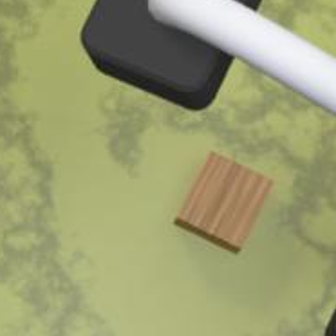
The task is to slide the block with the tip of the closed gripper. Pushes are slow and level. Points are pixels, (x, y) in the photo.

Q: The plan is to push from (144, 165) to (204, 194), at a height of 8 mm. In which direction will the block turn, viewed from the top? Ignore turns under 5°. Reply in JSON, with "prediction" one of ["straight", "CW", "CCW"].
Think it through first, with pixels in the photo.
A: In the photo, it goes mostly right.
The center of mass is at (223, 202).
The push's line passes through the center of mass.
Pushing right, through the center of mass, slides it with almost no turn.
Answer: {"prediction": "straight"}
